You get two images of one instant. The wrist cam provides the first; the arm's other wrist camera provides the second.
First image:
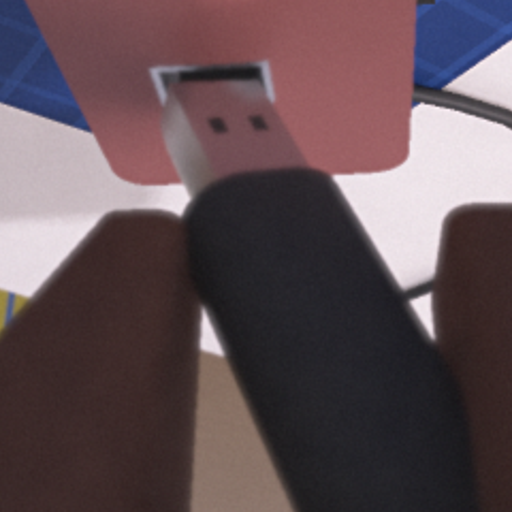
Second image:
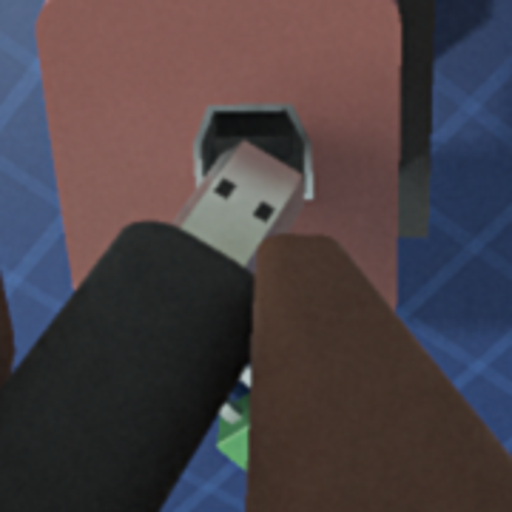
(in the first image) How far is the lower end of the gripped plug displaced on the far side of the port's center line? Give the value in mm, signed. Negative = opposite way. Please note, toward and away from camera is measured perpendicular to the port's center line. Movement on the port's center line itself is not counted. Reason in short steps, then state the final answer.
The first image: tip at (204, 113), port at (217, 96)
The second image: tip at (261, 183), port at (252, 152)
Let g be the gap along the axis, d the offset away from the first image's camera, and s the offset to the right in the first image
s ≈ -1.0 mm
In the first image it looks 1.5 mm out along the axis: 0.82 g + 0.58 d = 1.5
In the second image it looks 2.5 mm out along the axis: 0.5 g - 0.87 d - 0.04 s = 2.5
Solving: g = 2.7 mm, d = -1.3 mm
=> -1.3

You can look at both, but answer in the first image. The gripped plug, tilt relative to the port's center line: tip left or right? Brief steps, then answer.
Tip at (204, 113)
30 mm back along its center line: (355, 400)
If it were straight, that would be at (193, 468)
The difference has a component of 155.0 px right
At about 14.56 px/mm, that's 155.0 / 14.56 = 10.6 mm
Its tail end leans asin(10.6 / 30) = 21° that way, so its tip points left
=> Left

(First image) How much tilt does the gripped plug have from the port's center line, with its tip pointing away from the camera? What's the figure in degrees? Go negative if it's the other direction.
14

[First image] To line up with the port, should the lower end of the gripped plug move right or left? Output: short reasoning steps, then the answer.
Tip at (204, 113), port at (217, 96)
Gap along the axis ≈ 2.7 mm
Pushed straight in, it lands at (205, 87)
Its miss has a component of 11.9 px left
Scale that way ≈ 11.54 px/mm
Offset = 11.9 / 11.54 = 1.0 mm
=> Right

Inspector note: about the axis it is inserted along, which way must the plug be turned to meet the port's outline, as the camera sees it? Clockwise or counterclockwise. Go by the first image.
counterclockwise

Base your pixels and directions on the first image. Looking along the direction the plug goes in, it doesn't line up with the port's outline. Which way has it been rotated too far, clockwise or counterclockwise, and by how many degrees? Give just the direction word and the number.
clockwise 24
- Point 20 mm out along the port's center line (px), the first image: (212, 307)
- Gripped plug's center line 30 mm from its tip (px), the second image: (76, 455)
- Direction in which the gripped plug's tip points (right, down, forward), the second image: [0.39, -0.59, 0.71]
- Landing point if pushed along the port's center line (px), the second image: (262, 166)
